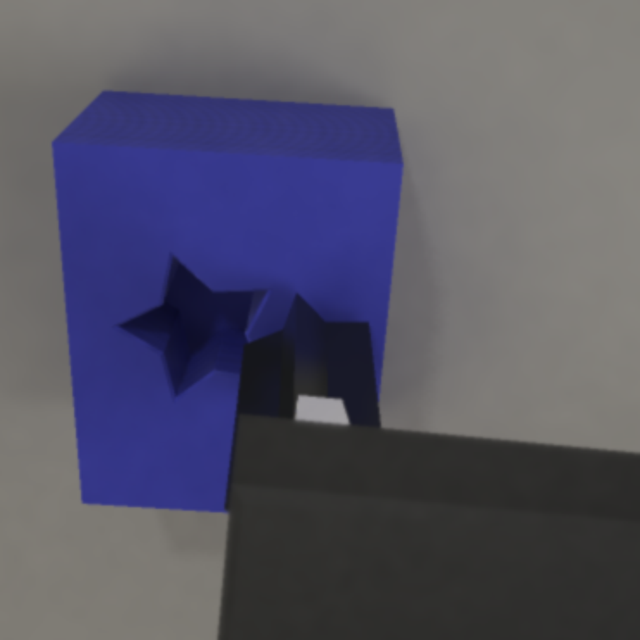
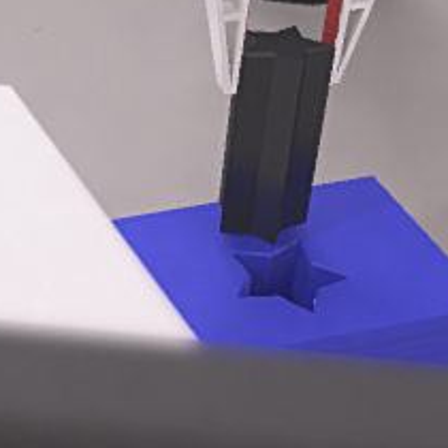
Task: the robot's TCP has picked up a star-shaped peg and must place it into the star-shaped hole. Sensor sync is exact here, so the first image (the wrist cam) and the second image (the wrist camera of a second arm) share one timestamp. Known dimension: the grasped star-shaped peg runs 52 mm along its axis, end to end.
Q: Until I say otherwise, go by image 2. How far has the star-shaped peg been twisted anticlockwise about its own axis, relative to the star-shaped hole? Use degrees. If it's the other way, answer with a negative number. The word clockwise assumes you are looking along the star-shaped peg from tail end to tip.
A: -4
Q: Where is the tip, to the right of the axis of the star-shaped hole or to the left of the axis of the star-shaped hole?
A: Left
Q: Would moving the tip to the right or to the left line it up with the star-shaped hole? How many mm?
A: Right, 9.2 mm
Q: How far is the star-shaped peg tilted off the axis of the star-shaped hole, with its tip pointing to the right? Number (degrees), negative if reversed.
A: 0
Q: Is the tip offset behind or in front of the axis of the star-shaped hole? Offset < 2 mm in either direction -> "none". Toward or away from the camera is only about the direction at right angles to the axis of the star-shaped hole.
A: Behind
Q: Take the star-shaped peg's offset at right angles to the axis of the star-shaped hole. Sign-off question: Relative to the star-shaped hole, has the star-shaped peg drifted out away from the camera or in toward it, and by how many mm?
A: Out away from the camera, 19.4 mm
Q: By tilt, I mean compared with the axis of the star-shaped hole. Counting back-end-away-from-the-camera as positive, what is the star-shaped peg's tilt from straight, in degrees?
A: 3 degrees
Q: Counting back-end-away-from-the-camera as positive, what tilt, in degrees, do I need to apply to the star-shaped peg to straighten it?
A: -3 degrees
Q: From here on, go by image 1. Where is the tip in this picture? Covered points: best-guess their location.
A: [310, 349]
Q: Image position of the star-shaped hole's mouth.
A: [199, 332]
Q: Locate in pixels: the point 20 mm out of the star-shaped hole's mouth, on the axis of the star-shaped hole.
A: [184, 382]
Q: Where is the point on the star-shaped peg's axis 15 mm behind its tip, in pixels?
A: [310, 389]
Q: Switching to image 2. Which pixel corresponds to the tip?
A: [257, 222]
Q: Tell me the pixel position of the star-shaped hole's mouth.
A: [286, 274]
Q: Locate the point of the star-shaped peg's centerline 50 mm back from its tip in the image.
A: [281, 50]
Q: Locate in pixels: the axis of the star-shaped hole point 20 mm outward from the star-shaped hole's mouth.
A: [296, 209]
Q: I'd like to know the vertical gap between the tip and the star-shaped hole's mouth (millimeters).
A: 1.6 mm
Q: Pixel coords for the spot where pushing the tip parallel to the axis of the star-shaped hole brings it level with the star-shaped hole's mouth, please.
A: [256, 227]
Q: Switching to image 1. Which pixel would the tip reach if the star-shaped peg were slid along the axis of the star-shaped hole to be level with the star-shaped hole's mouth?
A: [310, 345]
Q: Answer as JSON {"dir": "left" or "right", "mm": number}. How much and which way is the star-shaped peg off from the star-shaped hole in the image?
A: {"dir": "right", "mm": 21.4}
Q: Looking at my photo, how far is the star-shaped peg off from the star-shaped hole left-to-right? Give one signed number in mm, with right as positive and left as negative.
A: +21.4 mm
